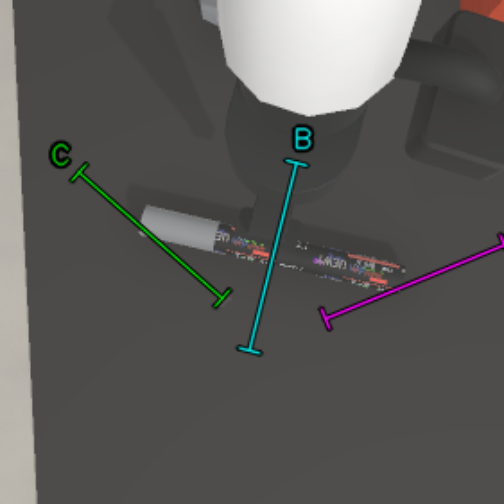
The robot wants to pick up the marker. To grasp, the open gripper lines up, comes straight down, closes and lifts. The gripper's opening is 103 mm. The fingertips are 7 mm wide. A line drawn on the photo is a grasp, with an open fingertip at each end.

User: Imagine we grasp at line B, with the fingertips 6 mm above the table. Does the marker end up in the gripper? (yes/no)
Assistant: yes
